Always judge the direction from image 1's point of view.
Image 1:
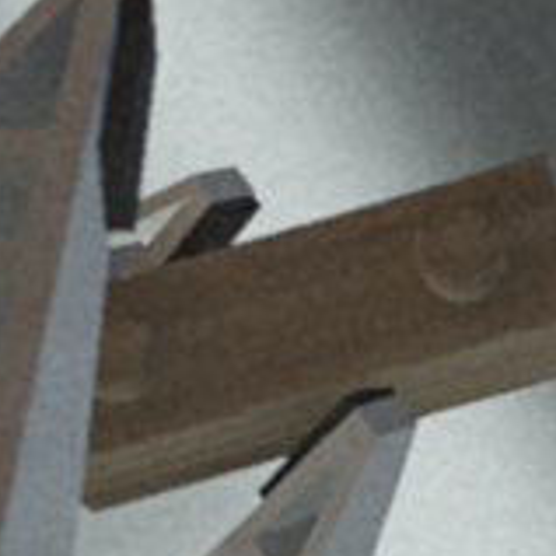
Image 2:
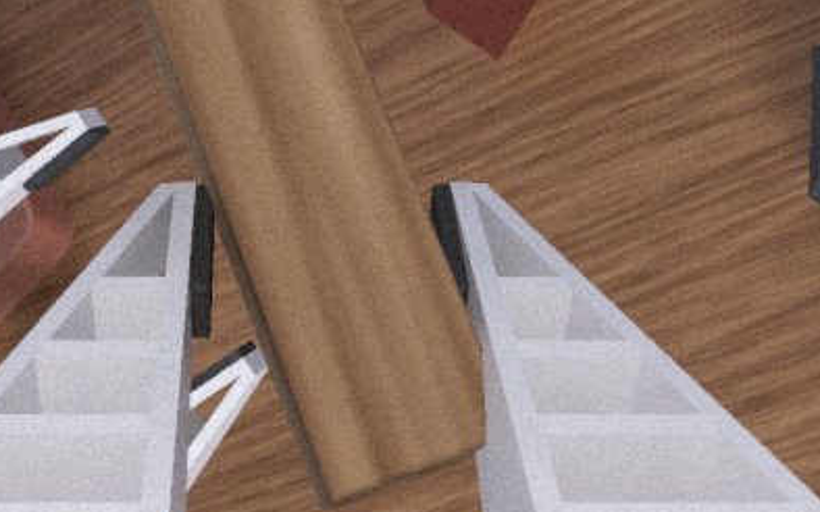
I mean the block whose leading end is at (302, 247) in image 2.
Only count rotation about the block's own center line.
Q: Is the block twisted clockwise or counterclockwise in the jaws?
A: clockwise
